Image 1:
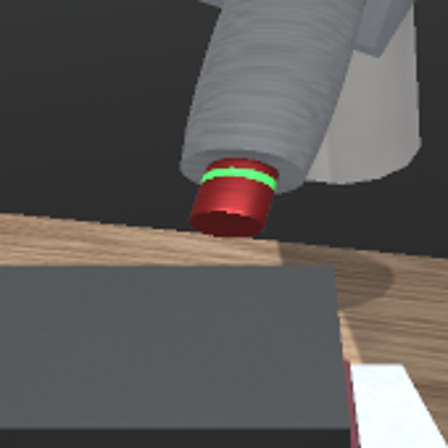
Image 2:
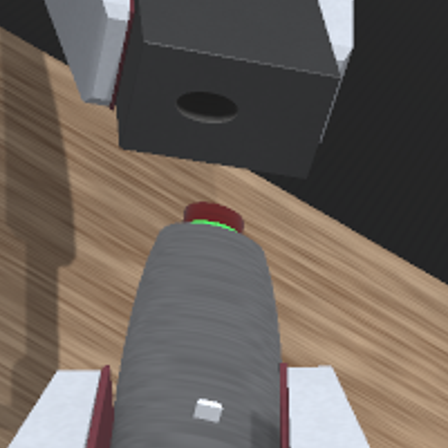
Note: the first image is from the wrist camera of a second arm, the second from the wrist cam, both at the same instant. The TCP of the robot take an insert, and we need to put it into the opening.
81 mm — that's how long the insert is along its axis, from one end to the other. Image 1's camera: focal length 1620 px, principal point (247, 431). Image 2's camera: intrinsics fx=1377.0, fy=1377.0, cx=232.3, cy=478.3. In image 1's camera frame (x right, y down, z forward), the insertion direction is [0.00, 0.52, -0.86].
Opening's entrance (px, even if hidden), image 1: (205, 350)
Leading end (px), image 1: (226, 225)
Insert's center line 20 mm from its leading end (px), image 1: (257, 125)
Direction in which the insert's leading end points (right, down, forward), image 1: [-0.17, 0.66, -0.73]
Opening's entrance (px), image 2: (207, 107)
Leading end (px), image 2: (214, 215)
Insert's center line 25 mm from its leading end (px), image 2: (208, 297)
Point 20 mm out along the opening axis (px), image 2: (220, 184)
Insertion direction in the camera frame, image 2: [-0.10, -0.72, 0.69]
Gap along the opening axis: 28 mm
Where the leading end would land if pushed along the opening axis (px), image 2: (196, 105)
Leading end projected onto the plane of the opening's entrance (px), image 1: (222, 349)
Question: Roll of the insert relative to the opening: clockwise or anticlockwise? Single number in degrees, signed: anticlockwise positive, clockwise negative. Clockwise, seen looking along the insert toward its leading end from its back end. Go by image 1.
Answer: 0
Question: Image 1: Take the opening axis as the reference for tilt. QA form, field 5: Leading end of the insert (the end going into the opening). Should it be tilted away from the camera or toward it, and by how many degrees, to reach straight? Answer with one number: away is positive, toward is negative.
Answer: -11°
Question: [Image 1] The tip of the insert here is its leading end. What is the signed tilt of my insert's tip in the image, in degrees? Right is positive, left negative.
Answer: -9°
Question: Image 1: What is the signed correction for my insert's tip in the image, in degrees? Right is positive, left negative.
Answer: 9°
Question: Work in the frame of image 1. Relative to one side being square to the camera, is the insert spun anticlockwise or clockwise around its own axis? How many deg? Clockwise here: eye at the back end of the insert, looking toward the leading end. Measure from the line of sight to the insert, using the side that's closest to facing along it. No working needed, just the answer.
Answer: 16° clockwise
